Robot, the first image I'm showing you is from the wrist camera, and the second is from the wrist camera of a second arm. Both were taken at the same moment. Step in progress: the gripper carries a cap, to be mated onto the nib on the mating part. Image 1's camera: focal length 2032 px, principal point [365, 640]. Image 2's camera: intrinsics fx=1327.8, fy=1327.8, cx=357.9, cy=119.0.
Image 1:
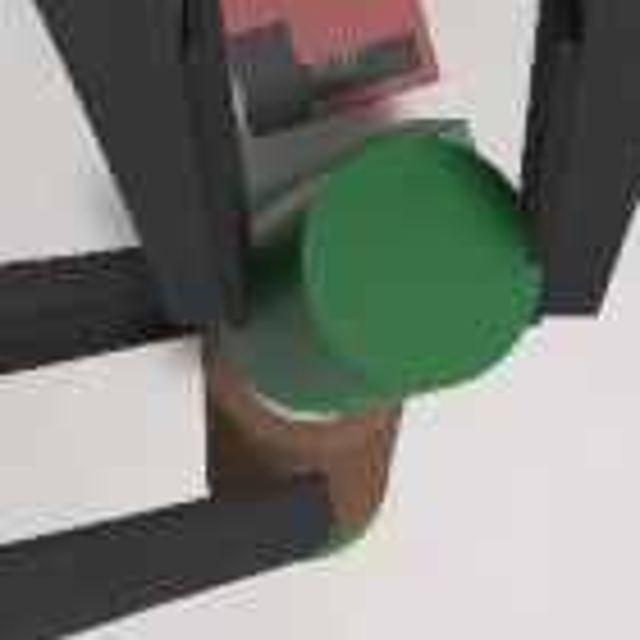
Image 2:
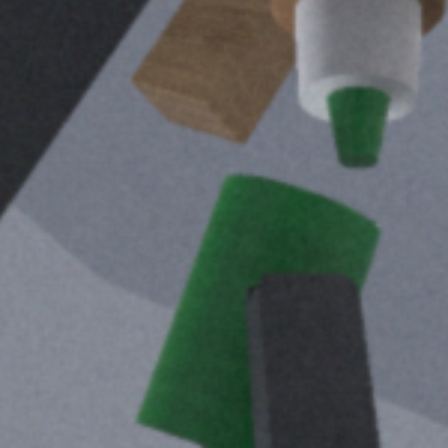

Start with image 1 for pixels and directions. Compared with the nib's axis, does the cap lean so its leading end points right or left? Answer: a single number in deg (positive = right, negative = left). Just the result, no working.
-14.9
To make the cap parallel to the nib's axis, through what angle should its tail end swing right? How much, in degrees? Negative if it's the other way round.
-14.9
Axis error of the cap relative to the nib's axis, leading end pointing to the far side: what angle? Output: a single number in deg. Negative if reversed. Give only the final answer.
14.4
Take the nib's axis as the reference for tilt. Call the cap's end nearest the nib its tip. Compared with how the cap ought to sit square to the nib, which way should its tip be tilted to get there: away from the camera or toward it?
Toward it
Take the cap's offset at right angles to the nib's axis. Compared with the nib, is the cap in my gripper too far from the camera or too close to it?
It's too close to the camera.
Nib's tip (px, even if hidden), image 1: [315, 267]
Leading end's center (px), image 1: [319, 307]
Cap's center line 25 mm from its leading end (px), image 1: [409, 269]
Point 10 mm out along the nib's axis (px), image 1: [319, 220]
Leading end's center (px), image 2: [303, 204]
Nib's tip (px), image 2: [358, 161]
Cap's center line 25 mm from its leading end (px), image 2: [228, 419]
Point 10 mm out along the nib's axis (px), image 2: [358, 242]
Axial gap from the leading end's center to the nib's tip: 0.006 m
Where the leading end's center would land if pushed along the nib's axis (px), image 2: [304, 155]
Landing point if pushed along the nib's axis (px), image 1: [317, 333]
